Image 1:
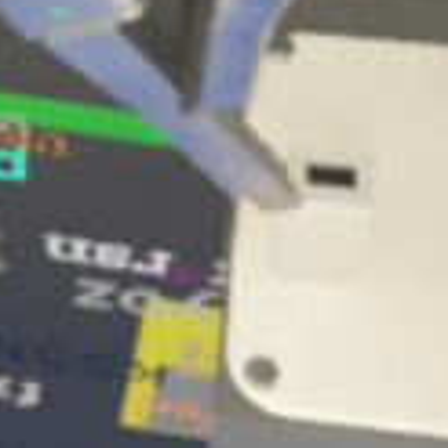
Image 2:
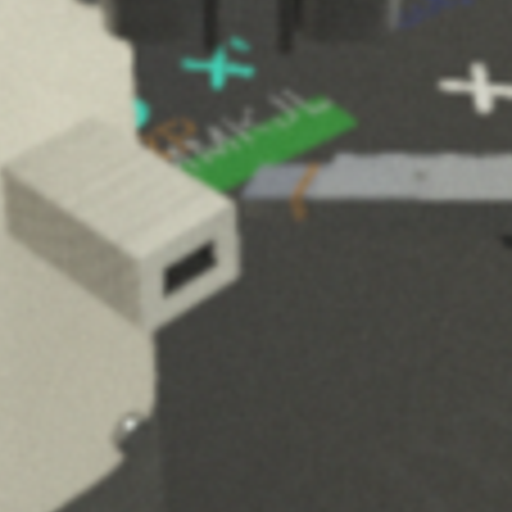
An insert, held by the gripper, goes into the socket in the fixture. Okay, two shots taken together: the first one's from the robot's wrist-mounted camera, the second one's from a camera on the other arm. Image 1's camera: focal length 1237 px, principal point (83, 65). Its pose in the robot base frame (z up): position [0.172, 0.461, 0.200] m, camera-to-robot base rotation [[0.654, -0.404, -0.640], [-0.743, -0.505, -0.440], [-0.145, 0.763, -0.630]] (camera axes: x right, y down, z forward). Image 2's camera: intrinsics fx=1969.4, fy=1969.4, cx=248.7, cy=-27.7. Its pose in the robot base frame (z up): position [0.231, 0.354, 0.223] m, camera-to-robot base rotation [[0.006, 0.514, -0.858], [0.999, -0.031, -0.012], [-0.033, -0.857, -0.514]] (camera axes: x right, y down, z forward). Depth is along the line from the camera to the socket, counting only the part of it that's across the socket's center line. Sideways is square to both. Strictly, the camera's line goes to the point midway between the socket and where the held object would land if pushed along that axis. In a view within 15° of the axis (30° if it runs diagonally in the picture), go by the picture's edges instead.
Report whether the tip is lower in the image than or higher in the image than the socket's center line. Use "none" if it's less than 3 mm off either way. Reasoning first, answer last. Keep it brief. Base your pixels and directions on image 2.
Tip at (253, 190), socket at (189, 268)
Gap along the axis ≈ 2.5 mm
Pushed straight in, it lands at (236, 180)
Its miss has a component of 98.9 px toward the top of the picture
Scale that way ≈ 9.63 px/mm
Offset = 98.9 / 9.63 = 10.3 mm
Final answer: higher

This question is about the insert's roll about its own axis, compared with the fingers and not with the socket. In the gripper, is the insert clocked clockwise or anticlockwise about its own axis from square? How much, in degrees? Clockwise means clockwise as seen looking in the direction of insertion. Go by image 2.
clockwise, 6 deg

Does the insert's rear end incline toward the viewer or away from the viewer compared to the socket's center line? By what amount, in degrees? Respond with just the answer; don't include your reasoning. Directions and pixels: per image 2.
away, 8 deg

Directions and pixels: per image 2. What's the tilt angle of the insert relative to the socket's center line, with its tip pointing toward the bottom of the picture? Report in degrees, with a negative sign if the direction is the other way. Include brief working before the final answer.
Tip at (253, 190)
20 mm back along its center line: (436, 194)
If it were straight, that would be at (395, 277)
The difference has a component of 94.6 px toward the top of the picture
At about 10.16 px/mm, that's 94.6 / 10.16 = 9.3 mm
Its rear end leans asin(9.3 / 20) = 28° that way, so its tip points toward the bottom of the picture
Final answer: +28
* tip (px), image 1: (282, 203)
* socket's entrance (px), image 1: (331, 176)
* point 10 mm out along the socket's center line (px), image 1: (339, 136)
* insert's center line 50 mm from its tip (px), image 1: (122, 47)
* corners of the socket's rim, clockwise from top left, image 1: (307, 164), (354, 168), (354, 188), (307, 183)
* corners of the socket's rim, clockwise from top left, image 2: (163, 270), (213, 239), (215, 265), (165, 296)
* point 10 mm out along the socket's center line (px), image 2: (255, 312)
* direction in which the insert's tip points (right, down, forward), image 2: [-0.91, 0.03, 0.41]
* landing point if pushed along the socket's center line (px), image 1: (280, 212)
